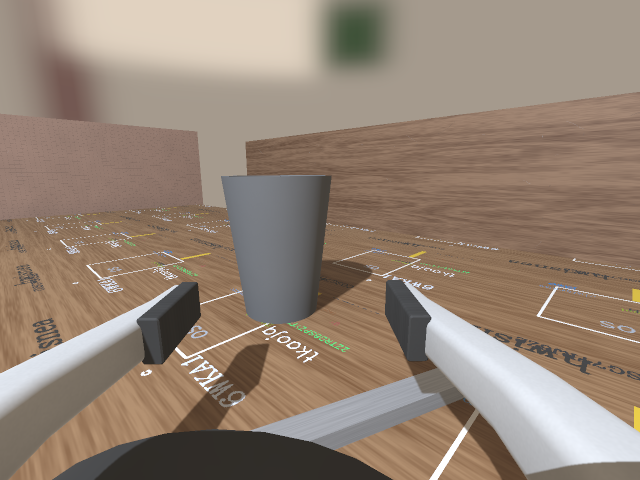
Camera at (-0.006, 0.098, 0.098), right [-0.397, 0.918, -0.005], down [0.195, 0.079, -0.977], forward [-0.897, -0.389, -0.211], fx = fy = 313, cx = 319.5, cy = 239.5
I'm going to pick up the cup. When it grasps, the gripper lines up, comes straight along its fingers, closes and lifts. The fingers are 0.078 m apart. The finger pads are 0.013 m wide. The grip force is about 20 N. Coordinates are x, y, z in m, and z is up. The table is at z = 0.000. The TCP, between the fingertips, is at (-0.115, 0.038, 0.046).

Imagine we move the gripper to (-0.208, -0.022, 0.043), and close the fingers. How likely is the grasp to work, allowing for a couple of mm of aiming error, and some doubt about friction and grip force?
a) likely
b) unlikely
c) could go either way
a

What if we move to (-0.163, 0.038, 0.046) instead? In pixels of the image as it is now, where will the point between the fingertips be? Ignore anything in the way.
(333, 267)

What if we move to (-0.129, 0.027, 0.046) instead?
(285, 284)

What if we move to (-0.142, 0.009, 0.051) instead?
(268, 262)

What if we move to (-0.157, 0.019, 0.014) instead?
(299, 318)

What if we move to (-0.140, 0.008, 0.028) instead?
(265, 304)

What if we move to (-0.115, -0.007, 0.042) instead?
(209, 291)

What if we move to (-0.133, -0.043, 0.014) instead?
(187, 316)

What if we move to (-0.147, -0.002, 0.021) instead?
(258, 308)
